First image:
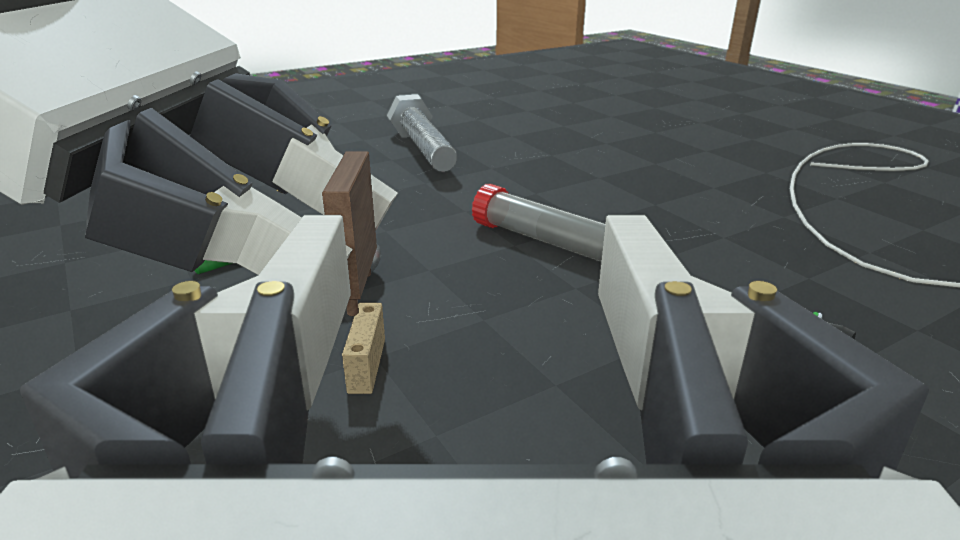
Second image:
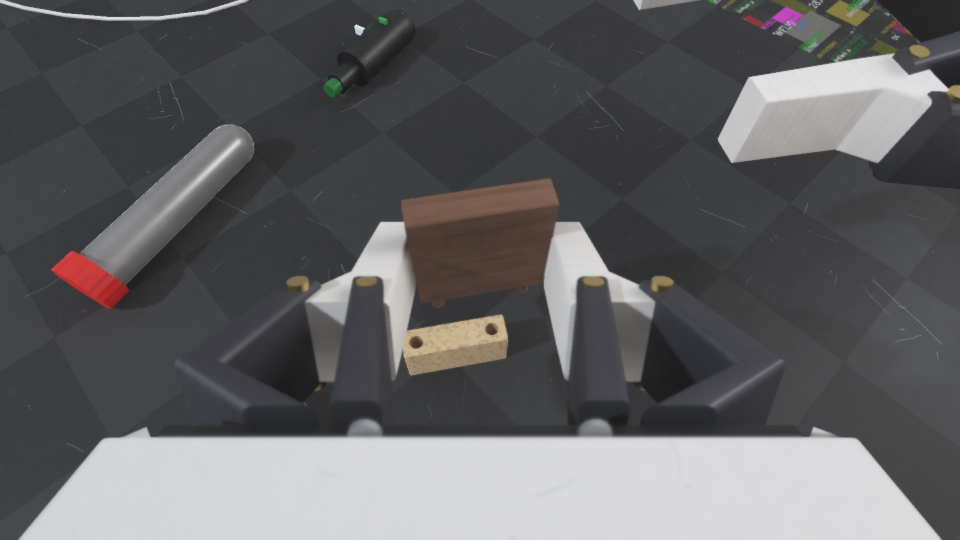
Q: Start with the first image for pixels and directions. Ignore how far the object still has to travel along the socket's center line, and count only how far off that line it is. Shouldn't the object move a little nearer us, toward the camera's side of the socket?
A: No
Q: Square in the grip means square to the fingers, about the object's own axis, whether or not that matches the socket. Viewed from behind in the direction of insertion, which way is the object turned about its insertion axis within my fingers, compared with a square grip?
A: Anticlockwise
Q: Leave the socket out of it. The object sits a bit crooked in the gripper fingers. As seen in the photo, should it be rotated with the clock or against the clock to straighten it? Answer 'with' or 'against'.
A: with
